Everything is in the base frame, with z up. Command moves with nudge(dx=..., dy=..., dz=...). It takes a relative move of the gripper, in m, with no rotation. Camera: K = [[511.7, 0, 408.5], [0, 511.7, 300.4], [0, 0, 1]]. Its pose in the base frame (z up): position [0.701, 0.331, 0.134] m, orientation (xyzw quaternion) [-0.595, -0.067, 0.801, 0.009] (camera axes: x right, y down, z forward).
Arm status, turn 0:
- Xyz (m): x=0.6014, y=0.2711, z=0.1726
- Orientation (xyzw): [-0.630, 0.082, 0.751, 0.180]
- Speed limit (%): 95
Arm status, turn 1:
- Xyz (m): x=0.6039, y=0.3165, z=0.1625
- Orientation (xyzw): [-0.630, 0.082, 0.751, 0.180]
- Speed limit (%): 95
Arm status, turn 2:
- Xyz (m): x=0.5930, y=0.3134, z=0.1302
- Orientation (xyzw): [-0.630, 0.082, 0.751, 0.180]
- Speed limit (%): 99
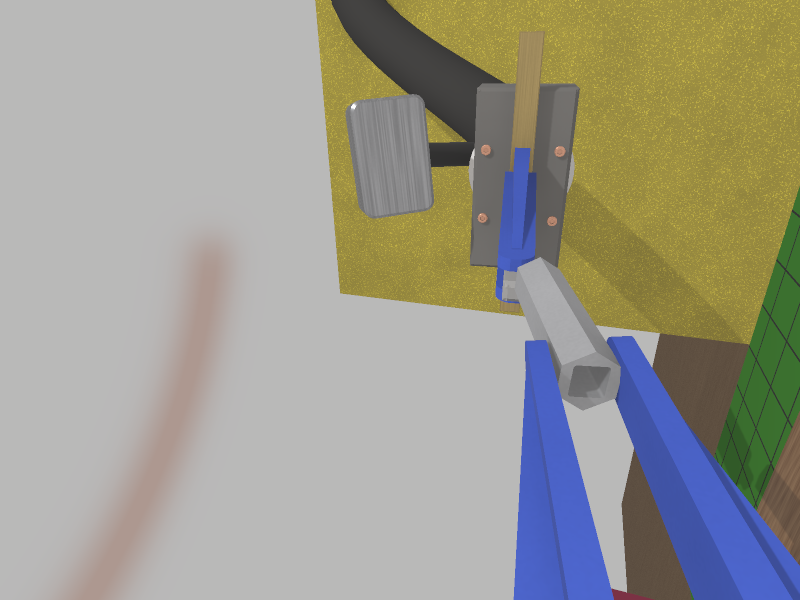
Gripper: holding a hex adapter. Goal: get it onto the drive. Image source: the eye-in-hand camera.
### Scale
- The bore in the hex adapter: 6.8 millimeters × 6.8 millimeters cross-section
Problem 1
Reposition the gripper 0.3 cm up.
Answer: nudge(dx=0.0000, dy=0.0000, dz=0.0030)
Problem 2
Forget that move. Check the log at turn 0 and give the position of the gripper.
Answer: x=0.6014, y=0.2711, z=0.1726
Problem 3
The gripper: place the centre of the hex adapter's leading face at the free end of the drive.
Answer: nudge(dx=-0.0049, dy=-0.0048, dz=0.0060)
